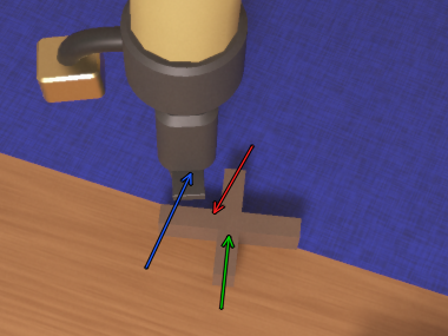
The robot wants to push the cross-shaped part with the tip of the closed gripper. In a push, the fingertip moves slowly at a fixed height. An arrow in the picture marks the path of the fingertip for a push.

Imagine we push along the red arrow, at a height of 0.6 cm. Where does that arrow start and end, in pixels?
From (252, 146) to (214, 212)

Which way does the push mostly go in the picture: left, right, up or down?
down

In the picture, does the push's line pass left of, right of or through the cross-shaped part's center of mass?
Left of it

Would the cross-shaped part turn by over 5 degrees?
Yes.
